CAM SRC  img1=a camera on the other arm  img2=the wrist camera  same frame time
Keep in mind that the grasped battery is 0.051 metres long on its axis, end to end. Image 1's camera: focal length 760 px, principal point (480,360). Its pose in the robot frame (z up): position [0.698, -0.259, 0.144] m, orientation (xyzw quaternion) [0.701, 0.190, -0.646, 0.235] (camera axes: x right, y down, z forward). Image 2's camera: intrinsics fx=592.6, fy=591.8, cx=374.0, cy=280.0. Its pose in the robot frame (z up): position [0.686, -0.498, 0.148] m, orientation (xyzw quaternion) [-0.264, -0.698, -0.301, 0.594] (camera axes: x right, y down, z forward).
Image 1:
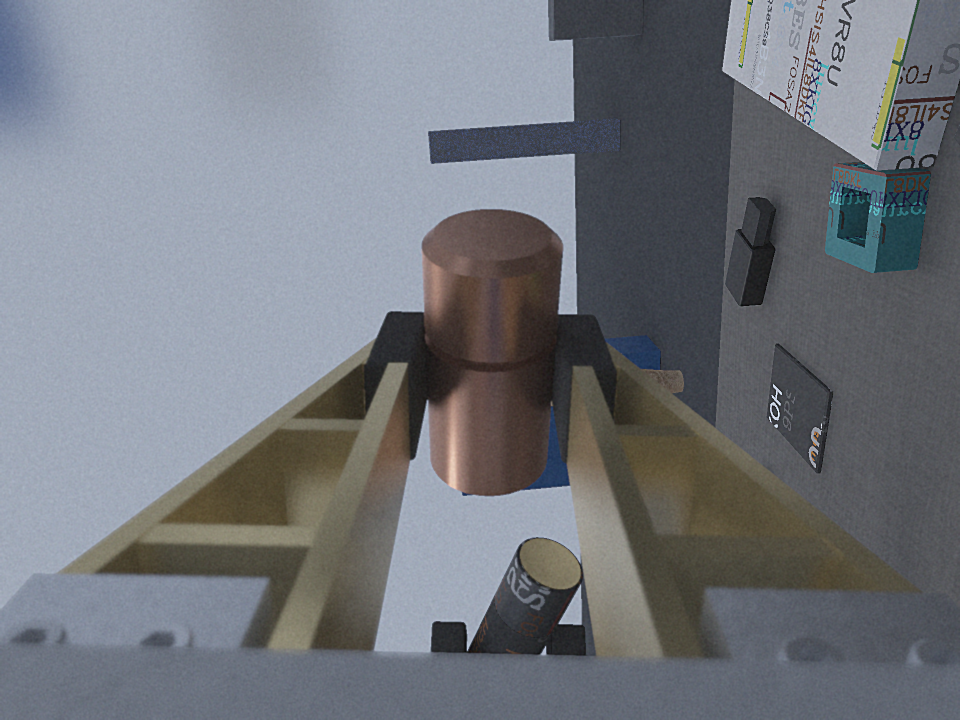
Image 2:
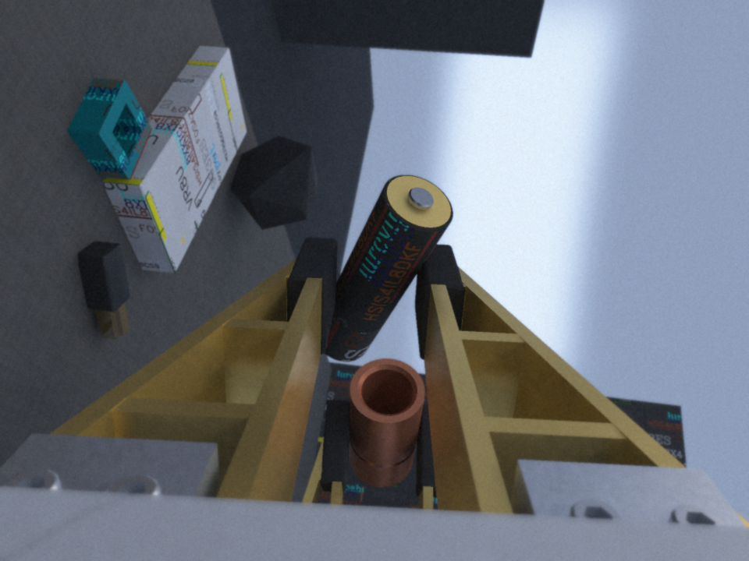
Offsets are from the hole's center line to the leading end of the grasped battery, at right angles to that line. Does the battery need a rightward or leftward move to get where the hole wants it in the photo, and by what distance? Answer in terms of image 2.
Rightward, 12.8 mm

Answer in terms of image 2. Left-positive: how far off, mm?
12.8 mm

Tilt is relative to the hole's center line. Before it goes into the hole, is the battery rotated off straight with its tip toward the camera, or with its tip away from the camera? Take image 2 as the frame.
It's rotated with its tip away from the camera.

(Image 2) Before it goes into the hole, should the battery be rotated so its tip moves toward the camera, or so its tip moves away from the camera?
It should be rotated so its tip moves toward the camera.

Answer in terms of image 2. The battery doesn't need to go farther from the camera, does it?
Yes, it does.

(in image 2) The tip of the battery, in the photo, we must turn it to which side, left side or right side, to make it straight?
right

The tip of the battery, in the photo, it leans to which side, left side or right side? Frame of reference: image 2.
left
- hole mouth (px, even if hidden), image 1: (488,454)
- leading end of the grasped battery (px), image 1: (550,562)
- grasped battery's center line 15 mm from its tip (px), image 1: (524,611)
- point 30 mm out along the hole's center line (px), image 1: (486,564)
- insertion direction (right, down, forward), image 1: [0.01, -0.82, -0.57]
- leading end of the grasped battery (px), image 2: (341,337)
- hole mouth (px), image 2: (387,389)
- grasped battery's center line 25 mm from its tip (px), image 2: (374,278)
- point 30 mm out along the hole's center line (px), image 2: (393,324)
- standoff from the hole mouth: 26.5 mm
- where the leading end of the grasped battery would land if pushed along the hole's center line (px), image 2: (342,393)
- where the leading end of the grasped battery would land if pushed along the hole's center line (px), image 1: (559,464)

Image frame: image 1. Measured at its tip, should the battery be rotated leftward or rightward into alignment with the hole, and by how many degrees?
Leftward, 17.4°
